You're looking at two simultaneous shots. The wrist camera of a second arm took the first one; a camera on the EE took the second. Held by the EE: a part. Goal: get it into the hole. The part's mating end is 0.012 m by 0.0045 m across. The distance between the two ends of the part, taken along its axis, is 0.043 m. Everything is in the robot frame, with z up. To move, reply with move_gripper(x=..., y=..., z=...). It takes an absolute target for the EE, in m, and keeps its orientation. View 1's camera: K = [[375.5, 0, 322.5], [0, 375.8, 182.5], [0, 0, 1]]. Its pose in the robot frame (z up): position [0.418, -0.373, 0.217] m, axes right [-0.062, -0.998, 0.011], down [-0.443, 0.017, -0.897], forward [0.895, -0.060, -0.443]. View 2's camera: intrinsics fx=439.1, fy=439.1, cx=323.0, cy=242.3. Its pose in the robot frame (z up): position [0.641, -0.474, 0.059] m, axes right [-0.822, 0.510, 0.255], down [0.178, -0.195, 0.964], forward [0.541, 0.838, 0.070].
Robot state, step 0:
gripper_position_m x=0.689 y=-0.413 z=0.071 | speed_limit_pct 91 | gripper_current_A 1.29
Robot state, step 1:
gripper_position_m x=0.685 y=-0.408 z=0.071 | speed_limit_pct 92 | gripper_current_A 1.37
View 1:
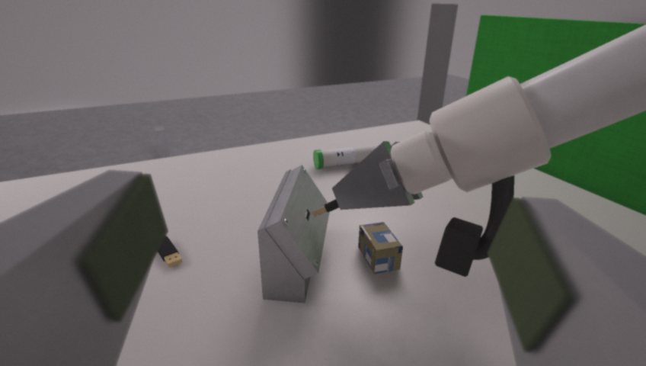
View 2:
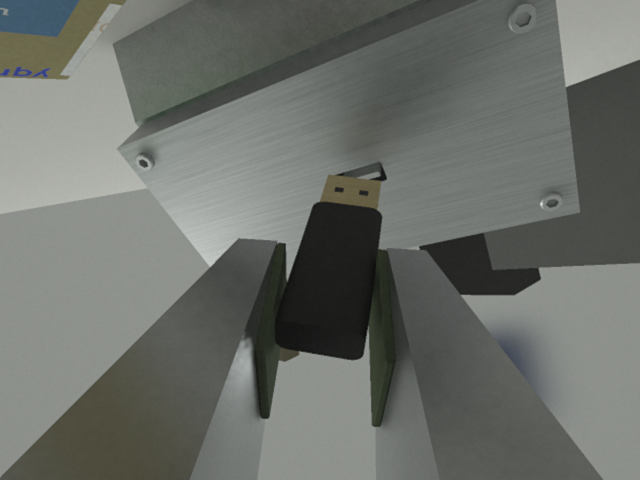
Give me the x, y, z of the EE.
x=0.685 y=-0.408 z=0.071
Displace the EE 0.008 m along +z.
move_gripper(x=0.685, y=-0.408, z=0.079)
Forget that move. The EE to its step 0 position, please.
move_gripper(x=0.689, y=-0.413, z=0.071)
